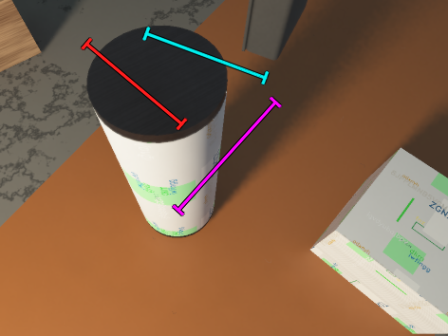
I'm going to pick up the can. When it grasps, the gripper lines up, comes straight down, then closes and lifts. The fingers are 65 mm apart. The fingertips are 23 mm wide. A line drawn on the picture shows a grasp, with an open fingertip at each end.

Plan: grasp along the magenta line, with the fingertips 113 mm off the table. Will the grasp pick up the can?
No
